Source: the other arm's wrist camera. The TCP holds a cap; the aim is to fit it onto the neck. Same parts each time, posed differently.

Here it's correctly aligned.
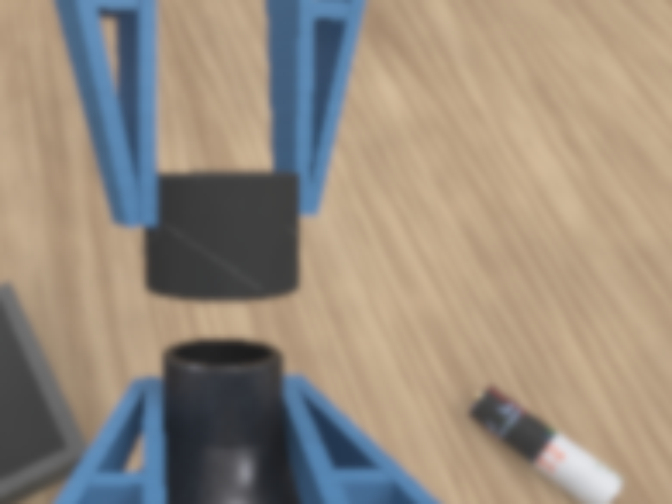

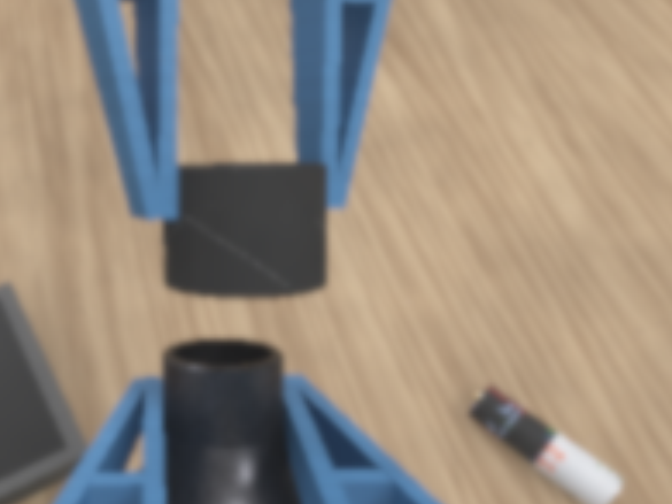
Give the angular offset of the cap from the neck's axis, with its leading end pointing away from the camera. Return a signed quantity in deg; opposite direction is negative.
0.0
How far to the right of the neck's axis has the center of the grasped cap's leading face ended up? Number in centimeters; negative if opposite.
0.31
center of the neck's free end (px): (222, 351)

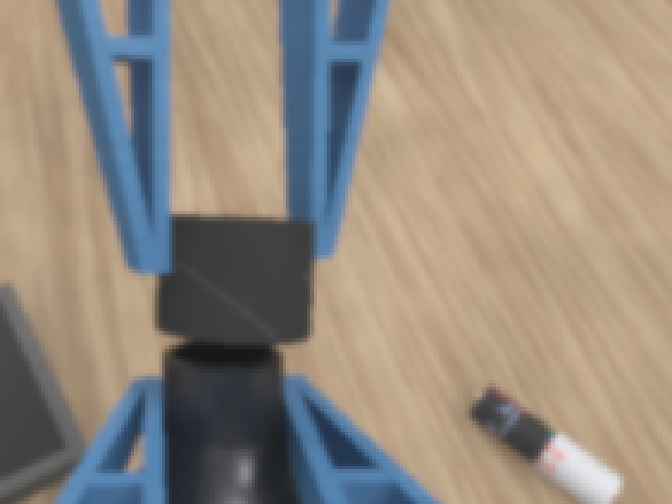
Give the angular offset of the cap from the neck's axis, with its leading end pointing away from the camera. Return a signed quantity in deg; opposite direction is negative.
-4.4
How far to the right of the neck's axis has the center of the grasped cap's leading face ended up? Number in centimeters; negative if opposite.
0.14
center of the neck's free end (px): (222, 351)

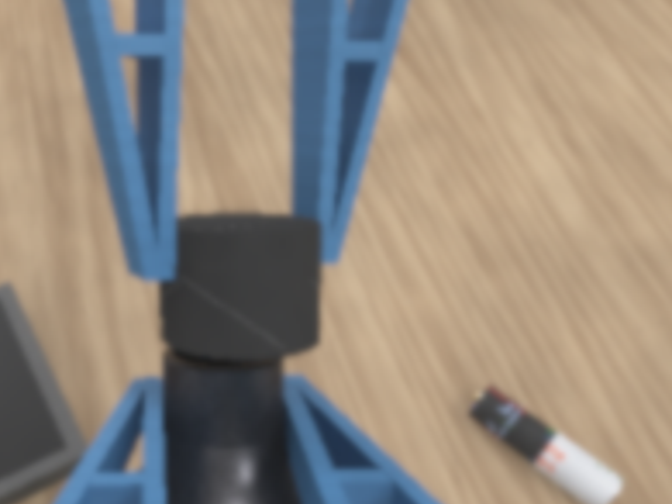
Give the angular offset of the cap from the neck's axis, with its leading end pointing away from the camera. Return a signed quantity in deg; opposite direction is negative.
1.2
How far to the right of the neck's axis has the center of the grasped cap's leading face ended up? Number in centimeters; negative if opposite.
0.24
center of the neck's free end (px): (222, 351)

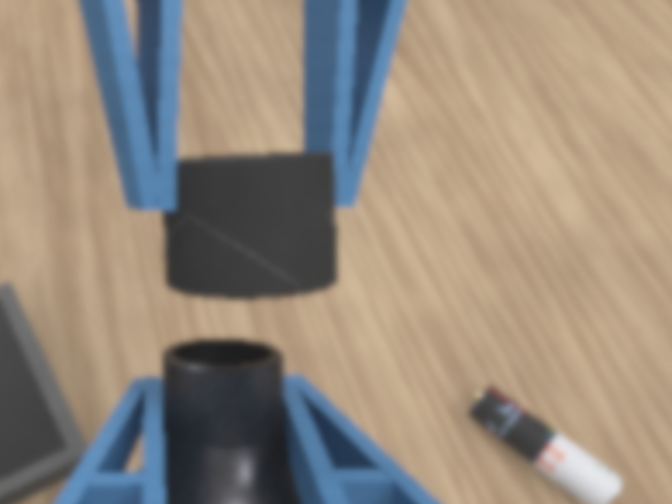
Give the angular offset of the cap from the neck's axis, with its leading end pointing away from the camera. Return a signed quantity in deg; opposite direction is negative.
1.0
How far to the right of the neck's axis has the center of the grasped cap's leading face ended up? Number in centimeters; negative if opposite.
0.39
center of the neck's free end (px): (222, 351)

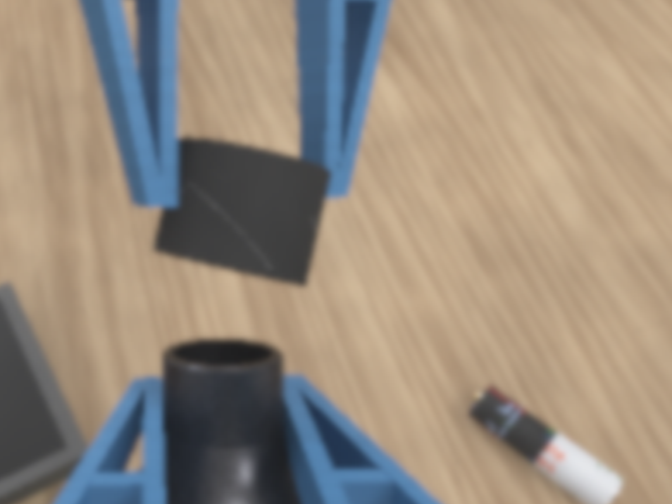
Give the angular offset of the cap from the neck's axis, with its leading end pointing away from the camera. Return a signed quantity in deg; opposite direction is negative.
-7.8
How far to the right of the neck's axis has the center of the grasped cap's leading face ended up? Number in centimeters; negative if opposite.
0.10
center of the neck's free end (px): (222, 351)

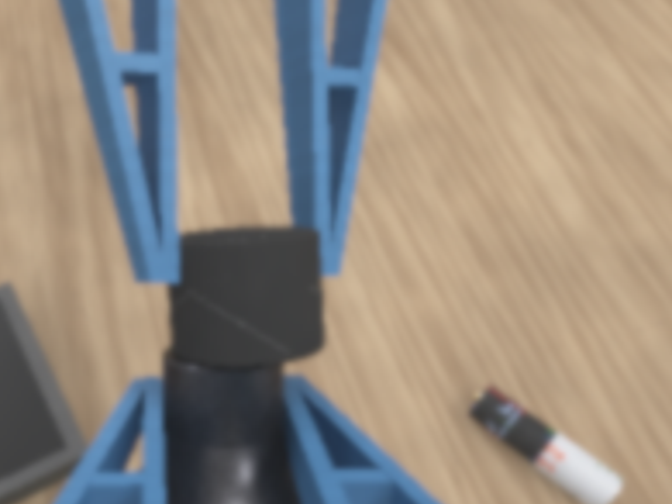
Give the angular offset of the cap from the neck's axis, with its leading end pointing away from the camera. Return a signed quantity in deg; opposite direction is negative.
-0.1
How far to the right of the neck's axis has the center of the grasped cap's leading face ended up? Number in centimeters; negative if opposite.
0.36
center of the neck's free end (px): (222, 351)

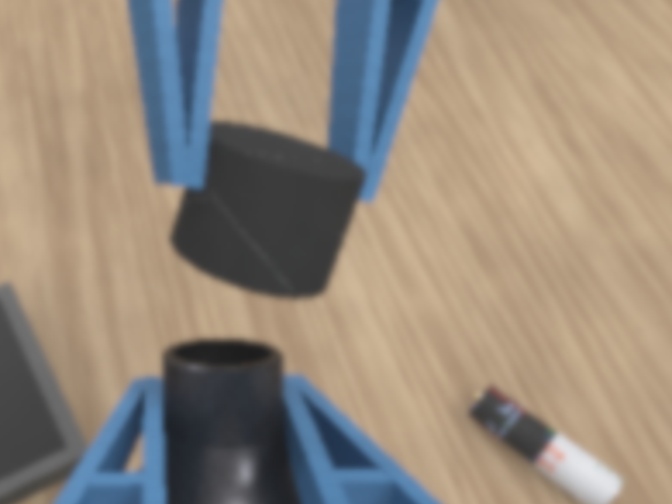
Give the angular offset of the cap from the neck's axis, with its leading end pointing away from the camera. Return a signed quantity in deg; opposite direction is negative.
11.7
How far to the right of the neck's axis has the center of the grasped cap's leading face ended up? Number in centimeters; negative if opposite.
0.36
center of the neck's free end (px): (222, 351)
